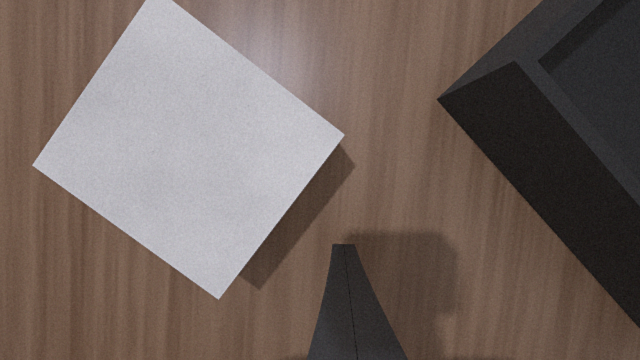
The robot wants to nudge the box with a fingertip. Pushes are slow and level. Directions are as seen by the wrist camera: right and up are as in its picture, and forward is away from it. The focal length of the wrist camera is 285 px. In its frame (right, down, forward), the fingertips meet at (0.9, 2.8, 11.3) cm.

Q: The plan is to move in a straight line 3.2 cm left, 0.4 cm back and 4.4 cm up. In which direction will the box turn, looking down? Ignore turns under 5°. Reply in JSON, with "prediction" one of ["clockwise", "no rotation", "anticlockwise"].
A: {"prediction": "anticlockwise"}
